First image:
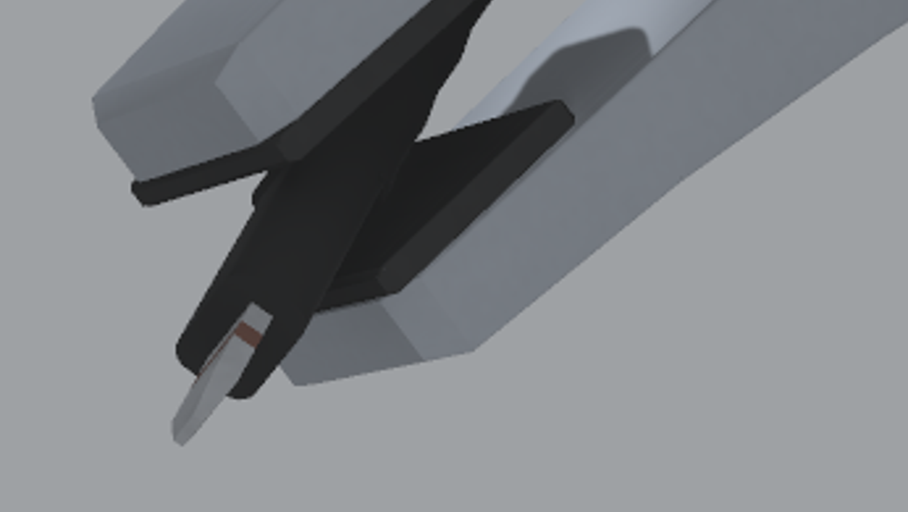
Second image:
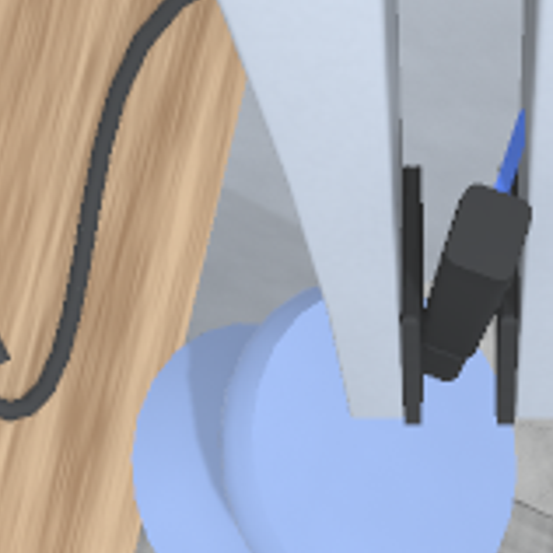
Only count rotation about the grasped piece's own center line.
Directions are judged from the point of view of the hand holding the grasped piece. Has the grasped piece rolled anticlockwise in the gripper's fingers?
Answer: no

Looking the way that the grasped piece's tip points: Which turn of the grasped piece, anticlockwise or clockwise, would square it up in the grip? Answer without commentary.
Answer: anticlockwise

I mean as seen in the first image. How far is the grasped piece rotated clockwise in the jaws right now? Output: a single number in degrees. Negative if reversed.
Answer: -19

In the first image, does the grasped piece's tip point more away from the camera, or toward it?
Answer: toward
